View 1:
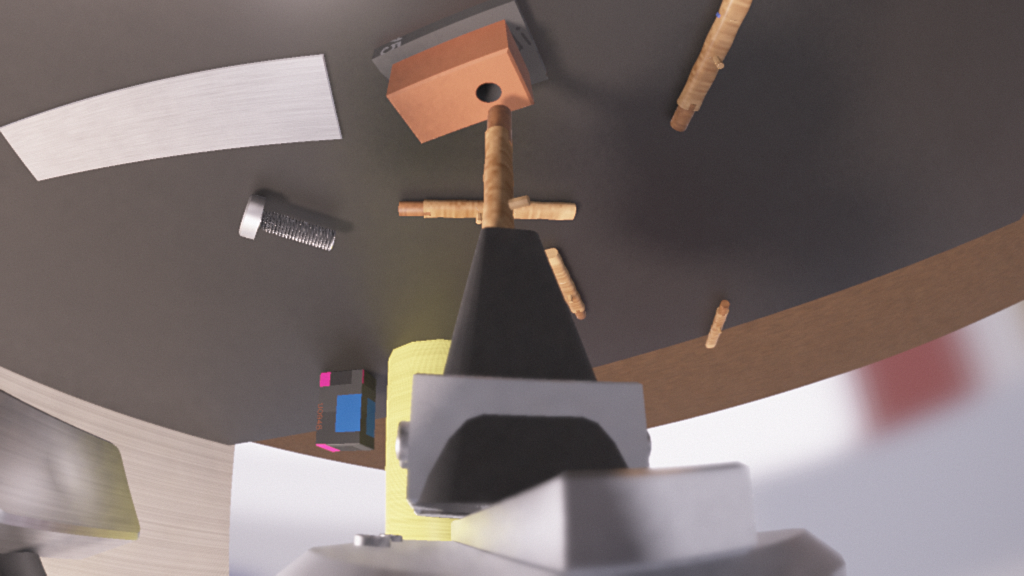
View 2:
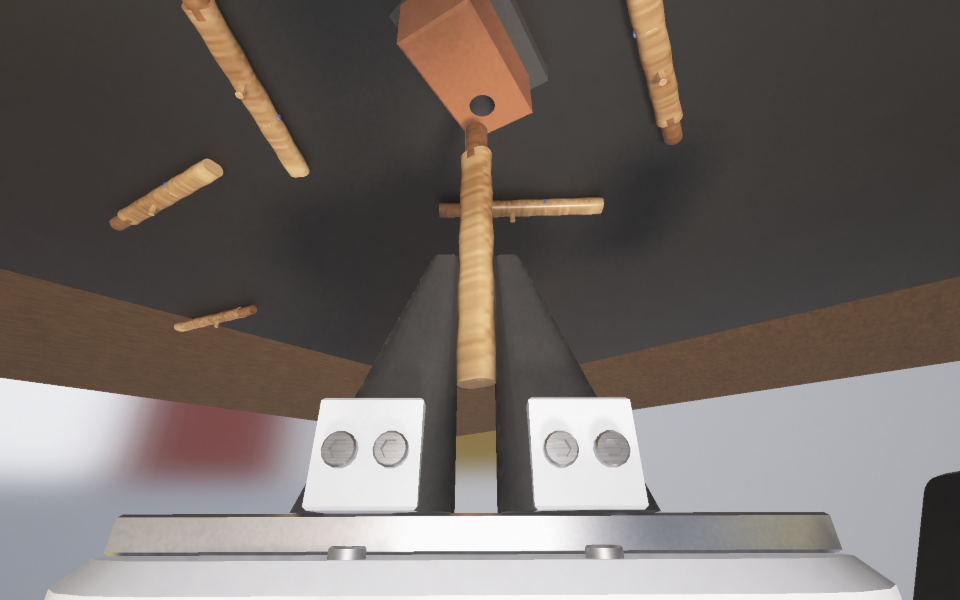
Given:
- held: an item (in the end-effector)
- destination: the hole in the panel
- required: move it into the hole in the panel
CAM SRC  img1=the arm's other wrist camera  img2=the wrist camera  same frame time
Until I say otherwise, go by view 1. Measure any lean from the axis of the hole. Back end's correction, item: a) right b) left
a
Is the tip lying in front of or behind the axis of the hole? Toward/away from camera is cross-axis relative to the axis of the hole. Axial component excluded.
Behind
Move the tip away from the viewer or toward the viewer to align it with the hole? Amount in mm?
2 mm toward
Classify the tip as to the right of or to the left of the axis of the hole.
Right
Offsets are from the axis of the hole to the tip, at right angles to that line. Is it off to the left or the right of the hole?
right
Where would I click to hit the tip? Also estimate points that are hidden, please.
x=499, y=112
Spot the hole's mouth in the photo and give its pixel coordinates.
x=488, y=92
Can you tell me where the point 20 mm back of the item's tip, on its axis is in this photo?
x=499, y=163
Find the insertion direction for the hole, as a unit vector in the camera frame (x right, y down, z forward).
[-0.06, -0.87, 0.49]
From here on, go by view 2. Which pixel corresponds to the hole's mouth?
x=482, y=106
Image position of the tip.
x=476, y=130
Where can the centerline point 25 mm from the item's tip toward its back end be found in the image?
x=476, y=194
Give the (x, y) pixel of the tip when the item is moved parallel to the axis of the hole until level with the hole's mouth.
x=476, y=114
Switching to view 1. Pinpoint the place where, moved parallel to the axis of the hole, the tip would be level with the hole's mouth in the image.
x=498, y=98
